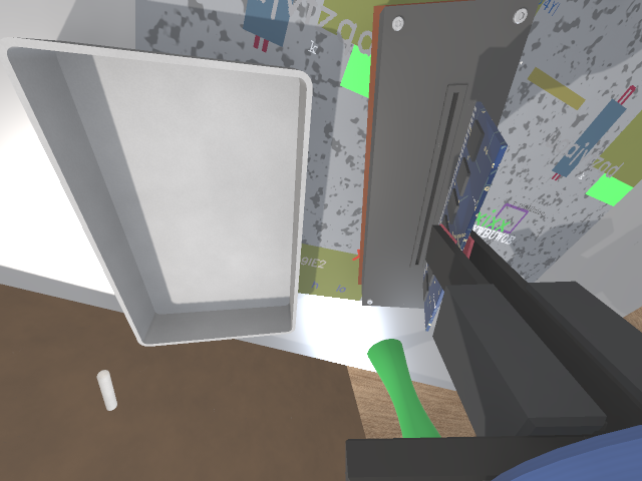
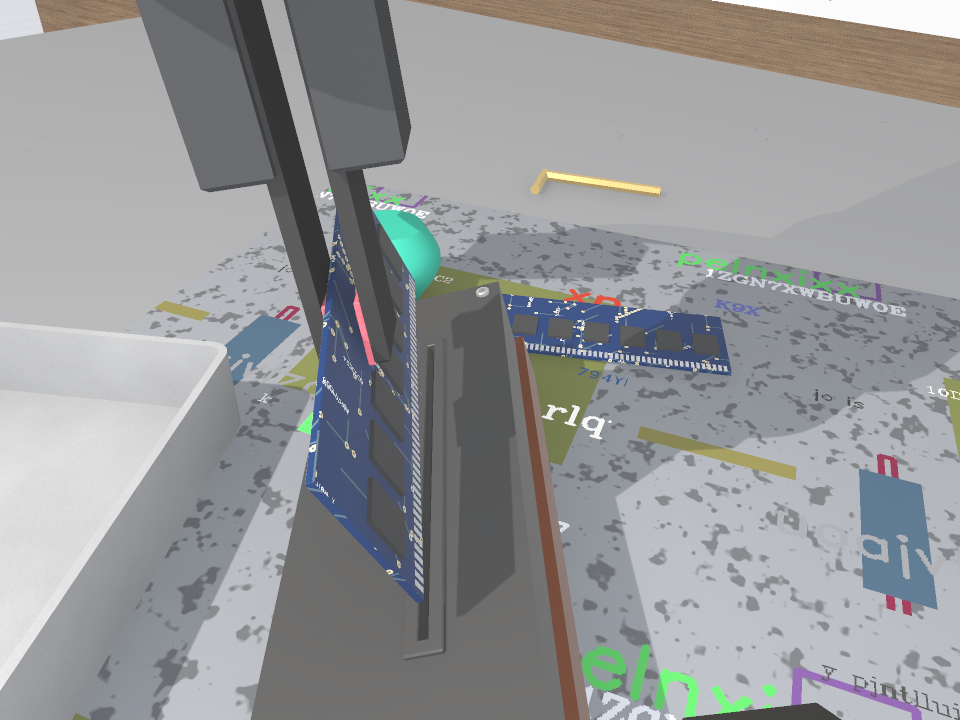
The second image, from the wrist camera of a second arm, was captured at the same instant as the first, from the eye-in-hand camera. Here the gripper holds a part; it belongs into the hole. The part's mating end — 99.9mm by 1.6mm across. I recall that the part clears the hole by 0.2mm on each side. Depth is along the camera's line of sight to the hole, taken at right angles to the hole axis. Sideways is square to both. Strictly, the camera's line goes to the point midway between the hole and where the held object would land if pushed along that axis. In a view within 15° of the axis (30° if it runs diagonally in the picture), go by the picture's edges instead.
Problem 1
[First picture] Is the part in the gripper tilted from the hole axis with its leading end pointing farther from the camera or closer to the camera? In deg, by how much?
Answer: Closer, 1°

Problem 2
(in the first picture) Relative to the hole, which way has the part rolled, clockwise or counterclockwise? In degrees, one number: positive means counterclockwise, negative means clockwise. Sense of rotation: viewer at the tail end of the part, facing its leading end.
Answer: 0

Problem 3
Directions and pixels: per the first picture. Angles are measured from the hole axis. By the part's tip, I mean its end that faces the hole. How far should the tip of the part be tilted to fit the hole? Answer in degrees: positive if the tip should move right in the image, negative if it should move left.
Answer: -11°

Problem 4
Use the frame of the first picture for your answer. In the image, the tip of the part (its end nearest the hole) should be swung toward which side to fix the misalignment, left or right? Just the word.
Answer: left

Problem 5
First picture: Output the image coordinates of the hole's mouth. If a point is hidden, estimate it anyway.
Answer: [432, 196]

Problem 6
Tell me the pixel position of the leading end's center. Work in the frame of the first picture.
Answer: [444, 210]

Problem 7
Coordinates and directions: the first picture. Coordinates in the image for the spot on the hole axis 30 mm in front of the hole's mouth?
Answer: [448, 225]

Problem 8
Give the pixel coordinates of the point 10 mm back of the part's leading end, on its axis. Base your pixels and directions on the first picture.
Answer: [446, 222]

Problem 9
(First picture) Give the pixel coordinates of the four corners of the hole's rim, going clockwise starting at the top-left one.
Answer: [452, 98], [457, 98], [419, 262], [415, 262]

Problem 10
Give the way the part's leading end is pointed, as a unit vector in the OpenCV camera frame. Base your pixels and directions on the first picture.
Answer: [0.25, -0.67, 0.70]

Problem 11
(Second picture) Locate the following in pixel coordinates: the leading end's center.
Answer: [415, 409]

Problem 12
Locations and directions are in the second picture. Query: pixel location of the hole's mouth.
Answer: [427, 460]

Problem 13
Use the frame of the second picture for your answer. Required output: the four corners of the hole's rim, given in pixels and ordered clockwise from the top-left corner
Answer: [427, 350], [434, 348], [428, 628], [417, 630]

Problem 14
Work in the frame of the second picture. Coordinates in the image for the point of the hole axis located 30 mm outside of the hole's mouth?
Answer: [389, 364]

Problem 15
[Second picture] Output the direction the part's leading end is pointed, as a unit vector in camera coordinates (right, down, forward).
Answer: [0.38, 0.66, 0.65]

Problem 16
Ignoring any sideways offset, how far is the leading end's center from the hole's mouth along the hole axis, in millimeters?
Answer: 16.1 mm

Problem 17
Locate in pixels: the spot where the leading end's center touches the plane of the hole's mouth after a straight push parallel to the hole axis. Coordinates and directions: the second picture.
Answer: [434, 458]

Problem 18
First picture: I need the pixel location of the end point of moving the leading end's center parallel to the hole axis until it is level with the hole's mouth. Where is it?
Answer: [436, 196]
